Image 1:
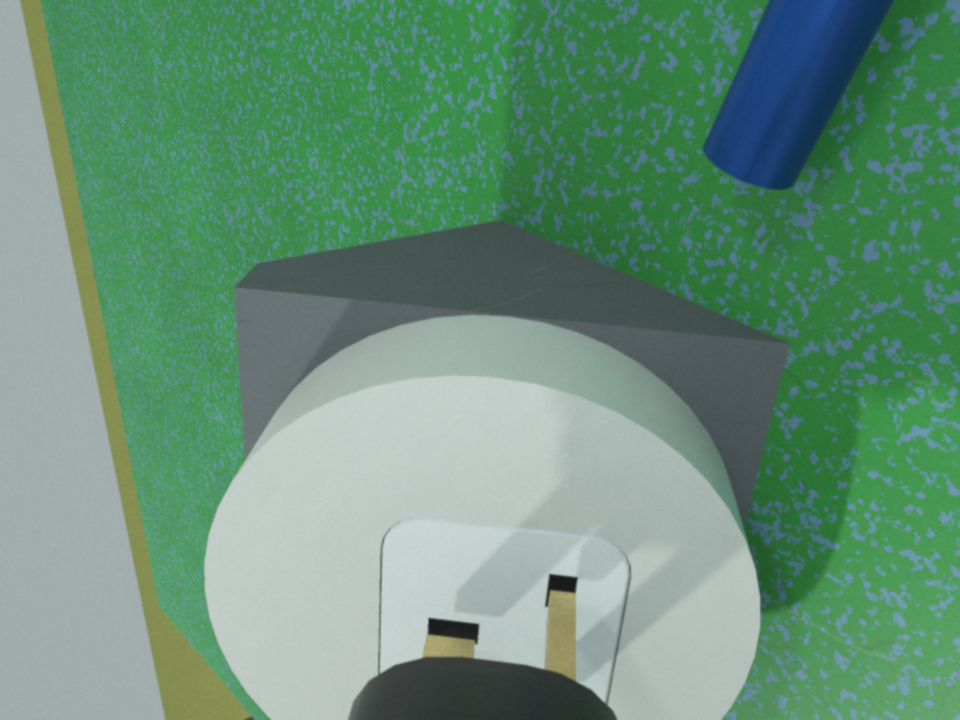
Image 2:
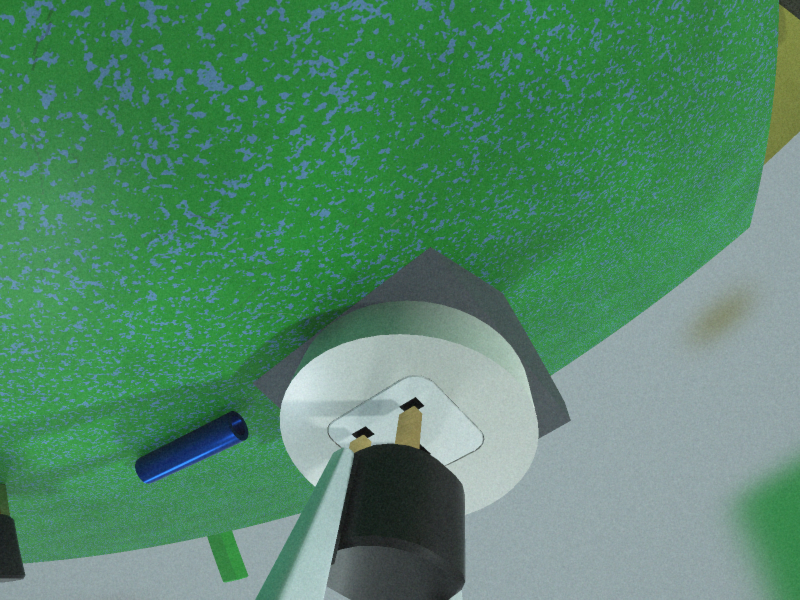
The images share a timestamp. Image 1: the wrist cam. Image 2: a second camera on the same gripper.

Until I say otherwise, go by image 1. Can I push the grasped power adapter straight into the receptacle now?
Yes. It's lined up and straight, so slide it straight in.
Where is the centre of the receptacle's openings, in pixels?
(497, 636)
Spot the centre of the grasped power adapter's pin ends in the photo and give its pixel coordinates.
(495, 650)
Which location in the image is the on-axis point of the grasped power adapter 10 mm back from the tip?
(490, 697)
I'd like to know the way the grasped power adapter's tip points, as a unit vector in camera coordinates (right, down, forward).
[0.09, -0.44, 0.90]
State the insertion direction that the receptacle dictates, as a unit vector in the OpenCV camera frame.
[0.09, -0.44, 0.90]
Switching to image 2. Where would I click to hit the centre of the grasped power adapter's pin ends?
(403, 444)
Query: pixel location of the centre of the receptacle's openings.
(404, 437)
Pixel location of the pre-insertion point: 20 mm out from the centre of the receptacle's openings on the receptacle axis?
(399, 480)
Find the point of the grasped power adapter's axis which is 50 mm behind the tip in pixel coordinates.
(386, 573)
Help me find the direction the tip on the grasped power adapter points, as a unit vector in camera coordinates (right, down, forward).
[0.09, -0.44, 0.89]
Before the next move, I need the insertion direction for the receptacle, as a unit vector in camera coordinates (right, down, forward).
[0.09, -0.44, 0.90]
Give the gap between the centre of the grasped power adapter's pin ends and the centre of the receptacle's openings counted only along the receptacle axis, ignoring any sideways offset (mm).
3 mm
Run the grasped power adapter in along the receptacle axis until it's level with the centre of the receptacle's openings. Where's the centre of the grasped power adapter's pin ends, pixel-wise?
(404, 437)
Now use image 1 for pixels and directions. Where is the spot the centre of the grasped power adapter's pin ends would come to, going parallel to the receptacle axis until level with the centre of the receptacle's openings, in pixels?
(497, 635)
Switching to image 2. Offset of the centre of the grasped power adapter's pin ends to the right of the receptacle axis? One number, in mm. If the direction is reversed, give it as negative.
0
